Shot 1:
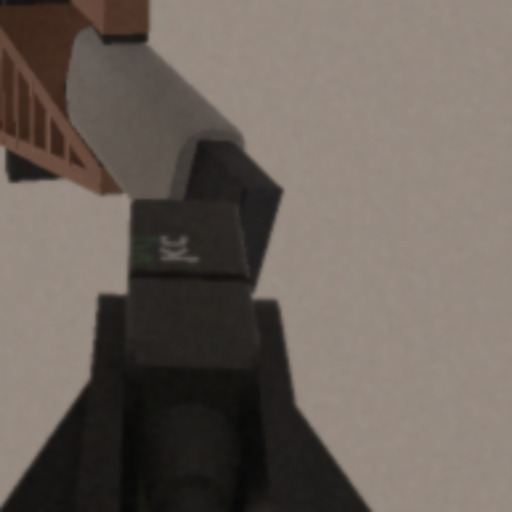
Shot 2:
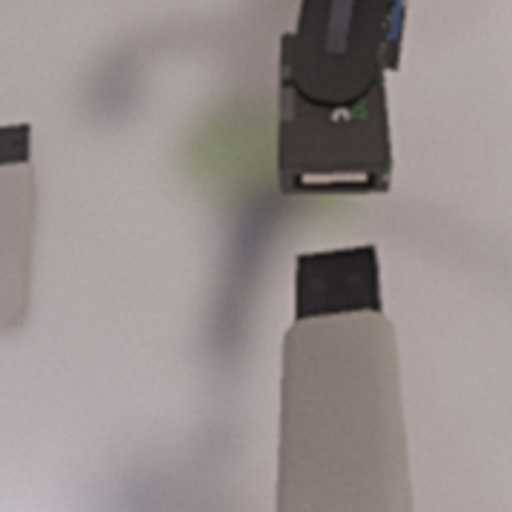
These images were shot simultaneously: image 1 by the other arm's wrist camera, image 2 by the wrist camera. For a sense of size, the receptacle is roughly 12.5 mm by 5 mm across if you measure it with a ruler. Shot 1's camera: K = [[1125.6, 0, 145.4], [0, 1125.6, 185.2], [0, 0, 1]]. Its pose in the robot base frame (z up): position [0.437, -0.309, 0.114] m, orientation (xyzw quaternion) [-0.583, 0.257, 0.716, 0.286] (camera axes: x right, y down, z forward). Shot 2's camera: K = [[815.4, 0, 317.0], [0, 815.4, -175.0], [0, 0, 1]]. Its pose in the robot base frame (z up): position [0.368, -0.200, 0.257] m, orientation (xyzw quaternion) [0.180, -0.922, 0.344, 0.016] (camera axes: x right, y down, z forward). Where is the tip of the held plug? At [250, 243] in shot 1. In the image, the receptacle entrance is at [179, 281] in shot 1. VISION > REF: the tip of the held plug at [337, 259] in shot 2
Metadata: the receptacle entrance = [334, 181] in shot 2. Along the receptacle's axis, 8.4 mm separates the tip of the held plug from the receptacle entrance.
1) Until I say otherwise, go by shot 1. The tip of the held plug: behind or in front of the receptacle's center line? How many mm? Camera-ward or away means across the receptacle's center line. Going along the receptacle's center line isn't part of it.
Behind, 1 mm
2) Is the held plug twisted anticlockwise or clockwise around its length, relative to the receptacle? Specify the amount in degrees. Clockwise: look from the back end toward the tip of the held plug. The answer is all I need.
Anticlockwise, 11 degrees
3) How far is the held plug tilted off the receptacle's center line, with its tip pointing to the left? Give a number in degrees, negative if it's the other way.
-20
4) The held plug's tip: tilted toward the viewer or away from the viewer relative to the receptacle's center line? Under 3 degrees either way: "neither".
Away
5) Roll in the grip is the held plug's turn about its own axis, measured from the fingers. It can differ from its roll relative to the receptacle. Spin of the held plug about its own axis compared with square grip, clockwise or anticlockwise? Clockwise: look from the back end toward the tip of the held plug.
Anticlockwise
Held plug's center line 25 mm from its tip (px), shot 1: [160, 142]
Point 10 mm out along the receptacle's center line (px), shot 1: [177, 230]
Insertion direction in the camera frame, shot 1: [0.00, 0.43, -0.90]
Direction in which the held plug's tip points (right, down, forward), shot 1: [0.35, 0.43, -0.83]
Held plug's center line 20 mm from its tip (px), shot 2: [341, 395]
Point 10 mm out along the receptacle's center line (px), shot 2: [337, 251]
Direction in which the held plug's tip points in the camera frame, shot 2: [0.00, -0.36, 0.93]
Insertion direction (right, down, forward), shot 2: [-0.02, -0.67, 0.74]
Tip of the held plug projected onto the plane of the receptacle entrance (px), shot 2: [335, 202]
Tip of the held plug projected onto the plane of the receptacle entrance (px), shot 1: [257, 286]
